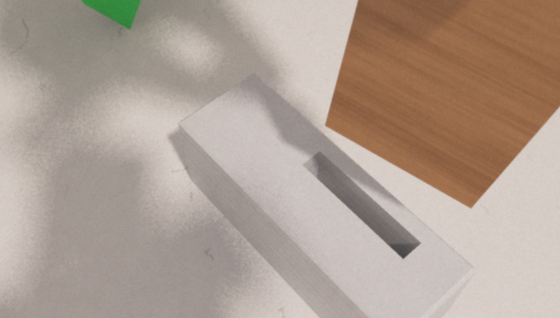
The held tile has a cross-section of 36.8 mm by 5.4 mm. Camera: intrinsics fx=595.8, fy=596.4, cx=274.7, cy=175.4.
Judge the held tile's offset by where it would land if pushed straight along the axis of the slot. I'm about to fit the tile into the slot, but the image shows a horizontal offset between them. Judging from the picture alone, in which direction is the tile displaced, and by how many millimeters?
Right, 6.9 mm.
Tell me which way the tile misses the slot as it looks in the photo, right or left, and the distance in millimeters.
Right, 6.9 millimeters
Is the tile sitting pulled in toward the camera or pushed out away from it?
Pulled in toward the camera, 3.3 mm.
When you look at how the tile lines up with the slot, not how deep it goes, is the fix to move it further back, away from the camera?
Yes
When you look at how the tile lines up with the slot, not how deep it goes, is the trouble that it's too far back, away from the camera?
No
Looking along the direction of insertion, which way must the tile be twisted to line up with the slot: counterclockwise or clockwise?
clockwise
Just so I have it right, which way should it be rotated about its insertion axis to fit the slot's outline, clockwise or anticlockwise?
Clockwise
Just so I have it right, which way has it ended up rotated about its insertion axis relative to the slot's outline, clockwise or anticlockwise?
Anticlockwise
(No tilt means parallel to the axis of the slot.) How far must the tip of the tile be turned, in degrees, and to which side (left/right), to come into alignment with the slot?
5 degrees, right
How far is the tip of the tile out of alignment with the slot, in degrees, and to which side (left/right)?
5 degrees, left
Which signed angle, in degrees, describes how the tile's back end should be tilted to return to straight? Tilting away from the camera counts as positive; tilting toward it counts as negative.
+3°
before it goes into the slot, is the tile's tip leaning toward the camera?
no
